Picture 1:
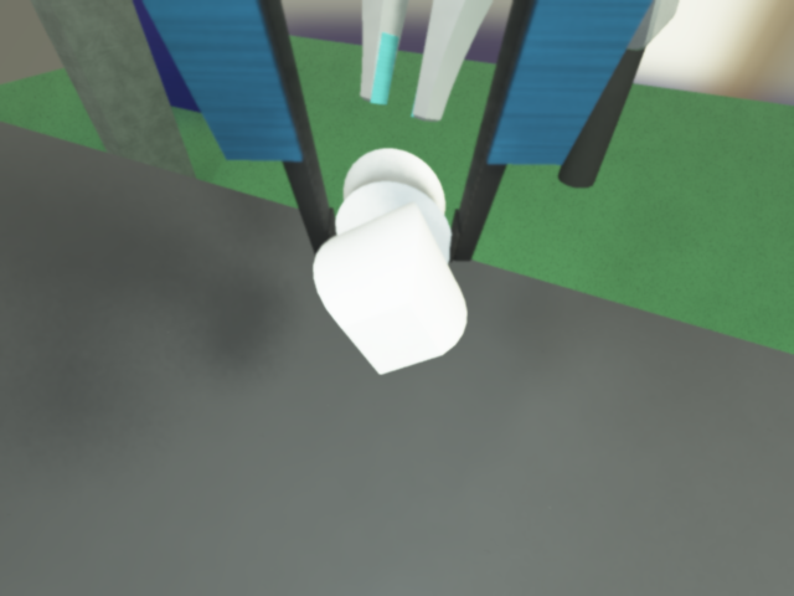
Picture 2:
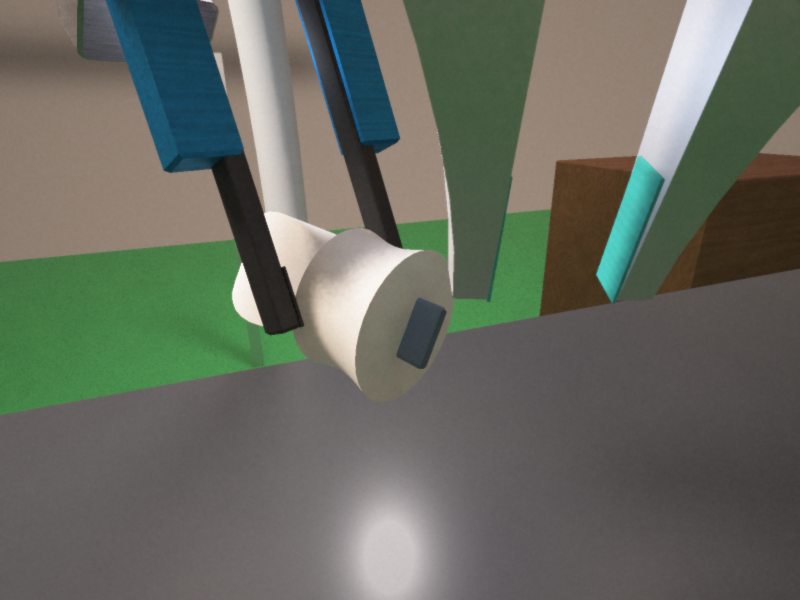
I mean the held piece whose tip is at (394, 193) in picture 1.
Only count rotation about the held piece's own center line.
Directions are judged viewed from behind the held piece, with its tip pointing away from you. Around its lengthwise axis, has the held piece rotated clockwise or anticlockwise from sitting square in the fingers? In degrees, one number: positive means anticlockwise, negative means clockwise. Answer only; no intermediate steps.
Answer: 27
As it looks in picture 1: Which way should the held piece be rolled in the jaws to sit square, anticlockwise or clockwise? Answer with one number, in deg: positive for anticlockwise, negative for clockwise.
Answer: -27
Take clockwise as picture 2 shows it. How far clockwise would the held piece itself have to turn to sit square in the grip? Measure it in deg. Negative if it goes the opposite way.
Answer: -27
